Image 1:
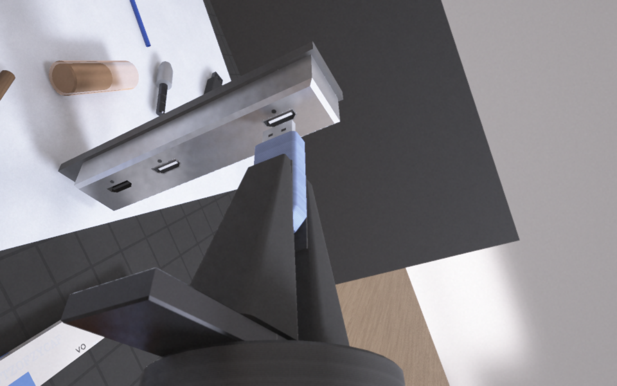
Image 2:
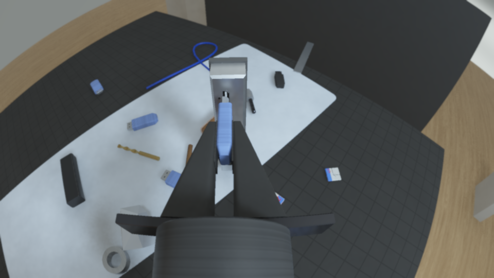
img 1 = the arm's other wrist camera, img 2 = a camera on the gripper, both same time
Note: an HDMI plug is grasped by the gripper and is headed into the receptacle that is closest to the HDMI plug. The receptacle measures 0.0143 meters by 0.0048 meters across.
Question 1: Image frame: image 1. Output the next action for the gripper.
It's lined up and straight, so slide it straight in.
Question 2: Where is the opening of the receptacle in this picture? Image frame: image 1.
(280, 119)
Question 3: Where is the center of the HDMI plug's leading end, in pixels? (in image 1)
(280, 128)
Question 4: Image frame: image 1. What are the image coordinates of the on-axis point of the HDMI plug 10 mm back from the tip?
(279, 146)
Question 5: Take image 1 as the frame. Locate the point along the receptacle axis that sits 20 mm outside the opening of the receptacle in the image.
(279, 154)
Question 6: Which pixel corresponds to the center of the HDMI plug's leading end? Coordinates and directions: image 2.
(225, 103)
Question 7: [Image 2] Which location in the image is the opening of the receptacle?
(226, 98)
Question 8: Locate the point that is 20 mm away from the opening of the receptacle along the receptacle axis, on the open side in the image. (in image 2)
(225, 116)
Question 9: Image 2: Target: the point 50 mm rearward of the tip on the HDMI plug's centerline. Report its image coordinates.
(224, 159)
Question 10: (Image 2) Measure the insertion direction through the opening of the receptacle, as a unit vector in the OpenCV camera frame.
[-0.02, -0.80, 0.60]
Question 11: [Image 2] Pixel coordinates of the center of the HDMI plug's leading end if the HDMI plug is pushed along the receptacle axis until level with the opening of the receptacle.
(226, 98)
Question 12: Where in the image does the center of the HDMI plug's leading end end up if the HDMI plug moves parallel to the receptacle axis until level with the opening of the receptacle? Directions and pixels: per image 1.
(280, 119)
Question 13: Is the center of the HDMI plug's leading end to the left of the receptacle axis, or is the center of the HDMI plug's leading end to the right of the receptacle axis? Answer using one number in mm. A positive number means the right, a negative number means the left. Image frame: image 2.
0
